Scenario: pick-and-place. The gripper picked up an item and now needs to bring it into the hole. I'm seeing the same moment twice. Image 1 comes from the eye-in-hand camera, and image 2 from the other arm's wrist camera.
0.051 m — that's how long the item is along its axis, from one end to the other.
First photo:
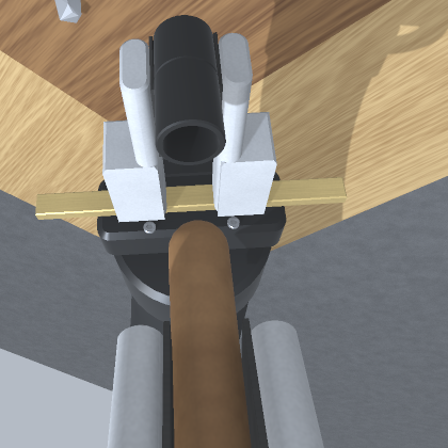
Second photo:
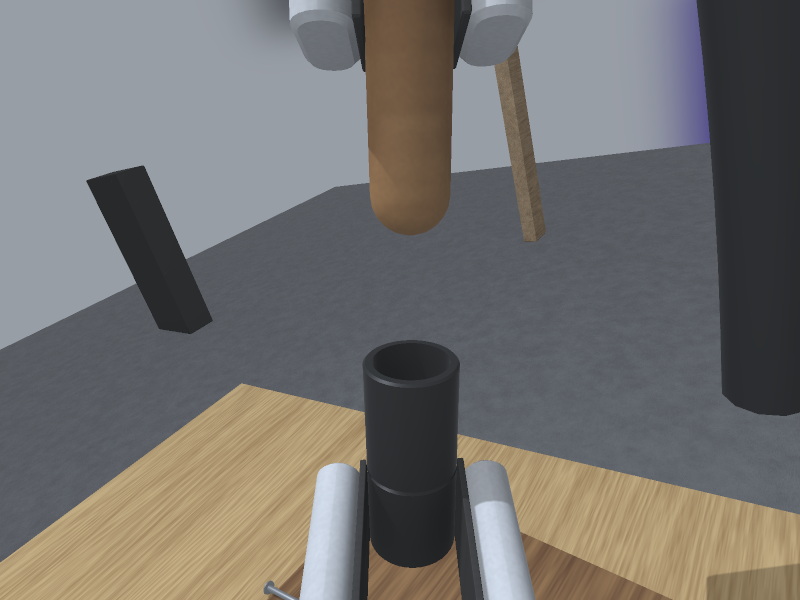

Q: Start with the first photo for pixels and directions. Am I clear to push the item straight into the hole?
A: Yes. It's lined up and straight, so slide it straight in.
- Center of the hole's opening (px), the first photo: (190, 144)
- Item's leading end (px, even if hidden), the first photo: (196, 225)
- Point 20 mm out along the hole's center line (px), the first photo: (196, 217)
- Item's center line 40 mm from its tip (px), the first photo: (212, 437)
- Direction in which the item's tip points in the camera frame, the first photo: [-0.03, -0.75, 0.66]
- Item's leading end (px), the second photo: (410, 233)
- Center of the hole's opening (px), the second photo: (411, 360)
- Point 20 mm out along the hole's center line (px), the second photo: (410, 247)
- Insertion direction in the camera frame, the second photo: [0.01, 0.93, 0.37]
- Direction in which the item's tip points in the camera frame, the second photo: [0.01, 0.93, 0.37]
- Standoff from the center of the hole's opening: 22.2 mm
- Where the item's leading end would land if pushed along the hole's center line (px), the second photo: (411, 359)
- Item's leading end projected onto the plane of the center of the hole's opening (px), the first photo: (190, 143)
